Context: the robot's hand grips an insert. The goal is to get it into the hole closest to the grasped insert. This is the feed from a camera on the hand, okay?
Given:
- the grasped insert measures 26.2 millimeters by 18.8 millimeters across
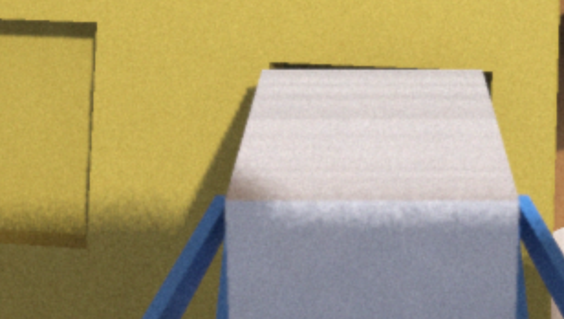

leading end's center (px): (372, 143)
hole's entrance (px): (376, 150)
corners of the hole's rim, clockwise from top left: (269, 61), (492, 71), (487, 242), (263, 227)
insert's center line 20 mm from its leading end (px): (372, 219)
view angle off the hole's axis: 10°
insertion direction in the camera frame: [0.14, 0.05, 0.99]
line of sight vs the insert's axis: 23°
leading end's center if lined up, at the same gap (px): (371, 155)
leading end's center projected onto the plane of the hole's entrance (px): (377, 139)

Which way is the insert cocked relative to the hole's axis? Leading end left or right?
left

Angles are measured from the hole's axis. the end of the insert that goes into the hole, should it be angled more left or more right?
right

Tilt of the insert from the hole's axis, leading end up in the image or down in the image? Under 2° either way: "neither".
up

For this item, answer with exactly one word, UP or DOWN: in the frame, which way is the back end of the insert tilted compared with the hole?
DOWN

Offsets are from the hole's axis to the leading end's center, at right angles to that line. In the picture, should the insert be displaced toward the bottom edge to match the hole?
Yes

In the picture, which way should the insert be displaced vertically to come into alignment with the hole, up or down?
Down

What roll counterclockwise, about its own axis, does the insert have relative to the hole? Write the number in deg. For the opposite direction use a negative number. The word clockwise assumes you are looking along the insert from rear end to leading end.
1
